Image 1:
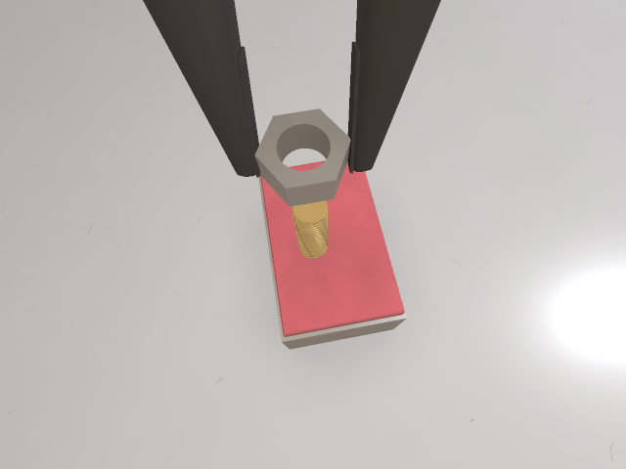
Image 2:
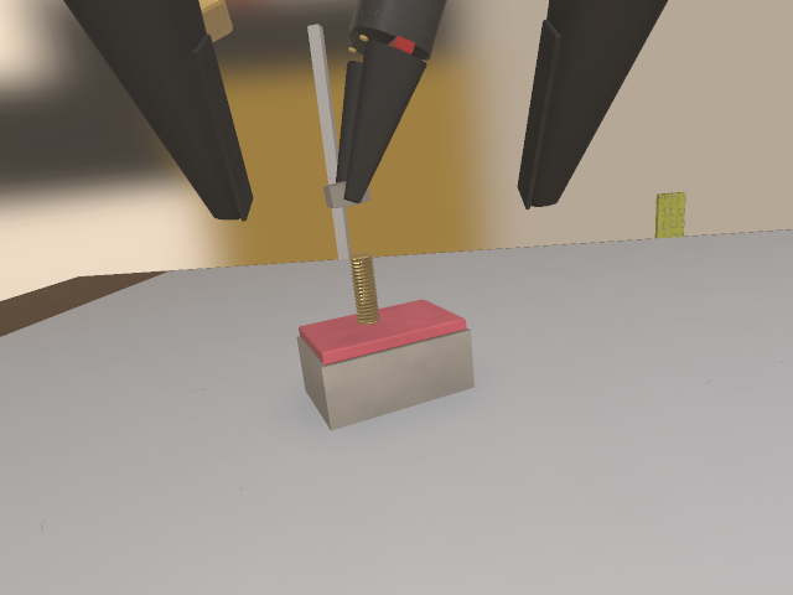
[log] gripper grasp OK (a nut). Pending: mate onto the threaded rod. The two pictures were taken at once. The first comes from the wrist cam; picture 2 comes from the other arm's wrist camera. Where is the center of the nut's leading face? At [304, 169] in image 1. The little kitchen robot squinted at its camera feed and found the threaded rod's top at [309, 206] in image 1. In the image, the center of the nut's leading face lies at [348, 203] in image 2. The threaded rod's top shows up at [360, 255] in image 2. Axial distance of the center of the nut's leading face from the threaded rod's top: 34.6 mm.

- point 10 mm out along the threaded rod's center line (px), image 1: [308, 195]
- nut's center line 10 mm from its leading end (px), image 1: [303, 153]
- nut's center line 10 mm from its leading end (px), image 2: [345, 188]
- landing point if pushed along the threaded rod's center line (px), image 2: [355, 256]
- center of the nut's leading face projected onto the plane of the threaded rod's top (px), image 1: [309, 214]
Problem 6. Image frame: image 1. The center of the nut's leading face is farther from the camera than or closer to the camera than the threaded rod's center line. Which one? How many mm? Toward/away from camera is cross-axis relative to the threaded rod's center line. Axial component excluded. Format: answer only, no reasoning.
3.6 mm closer
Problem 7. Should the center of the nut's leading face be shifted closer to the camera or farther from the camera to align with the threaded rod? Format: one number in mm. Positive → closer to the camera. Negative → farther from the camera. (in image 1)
-3.6
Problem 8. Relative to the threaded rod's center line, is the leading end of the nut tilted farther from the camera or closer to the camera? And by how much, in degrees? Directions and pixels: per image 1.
4 degrees farther
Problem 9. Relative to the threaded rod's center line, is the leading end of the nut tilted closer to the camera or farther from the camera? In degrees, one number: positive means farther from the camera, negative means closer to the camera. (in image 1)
+4
